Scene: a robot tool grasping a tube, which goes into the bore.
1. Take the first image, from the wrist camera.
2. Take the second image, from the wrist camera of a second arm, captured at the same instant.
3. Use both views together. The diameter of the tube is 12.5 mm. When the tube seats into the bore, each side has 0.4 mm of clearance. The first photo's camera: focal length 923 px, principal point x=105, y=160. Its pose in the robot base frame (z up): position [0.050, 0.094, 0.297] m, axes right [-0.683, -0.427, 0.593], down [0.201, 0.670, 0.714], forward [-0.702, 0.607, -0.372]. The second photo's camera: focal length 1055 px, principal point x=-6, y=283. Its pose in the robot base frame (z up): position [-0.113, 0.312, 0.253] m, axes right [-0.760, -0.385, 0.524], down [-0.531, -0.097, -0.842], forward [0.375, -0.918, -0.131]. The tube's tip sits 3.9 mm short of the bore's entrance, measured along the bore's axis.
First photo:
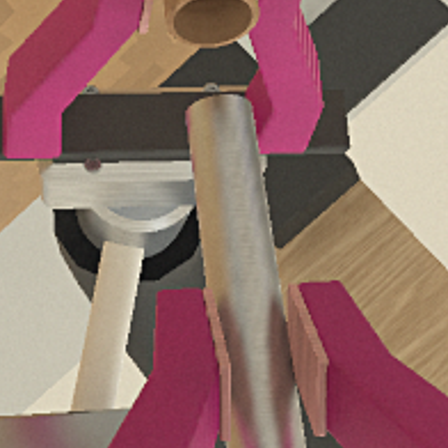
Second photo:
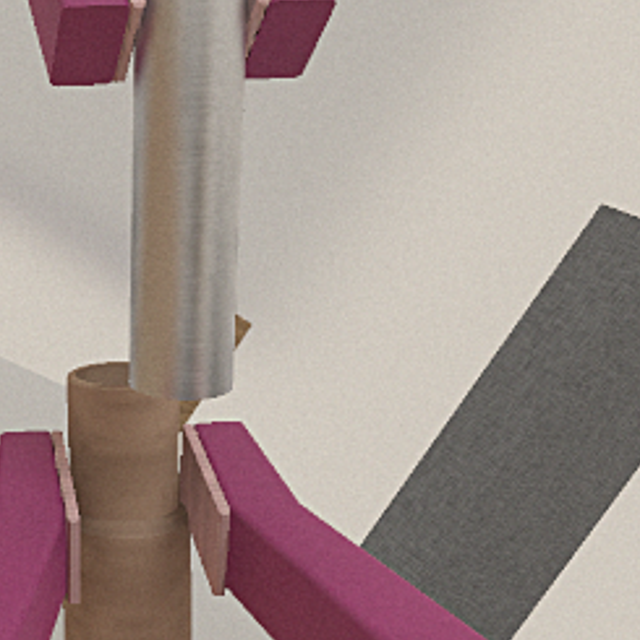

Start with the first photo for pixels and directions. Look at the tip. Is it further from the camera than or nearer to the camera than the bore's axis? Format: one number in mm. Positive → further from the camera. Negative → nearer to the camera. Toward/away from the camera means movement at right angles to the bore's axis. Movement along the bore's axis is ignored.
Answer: 22.4
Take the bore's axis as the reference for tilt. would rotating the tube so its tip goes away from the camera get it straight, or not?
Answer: yes
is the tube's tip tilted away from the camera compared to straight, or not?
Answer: no
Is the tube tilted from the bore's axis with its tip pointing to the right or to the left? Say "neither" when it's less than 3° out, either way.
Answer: neither
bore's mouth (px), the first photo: x=212, y=20
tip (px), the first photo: x=218, y=111
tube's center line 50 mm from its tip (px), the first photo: x=256, y=377
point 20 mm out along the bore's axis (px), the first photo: x=225, y=119
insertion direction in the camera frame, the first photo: [-0.05, -0.86, 0.51]
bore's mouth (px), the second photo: x=121, y=373
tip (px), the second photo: x=180, y=383
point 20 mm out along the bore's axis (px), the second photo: x=118, y=235
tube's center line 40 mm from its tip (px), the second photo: x=189, y=48
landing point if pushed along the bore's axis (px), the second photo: x=180, y=414
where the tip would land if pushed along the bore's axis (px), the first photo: x=216, y=94
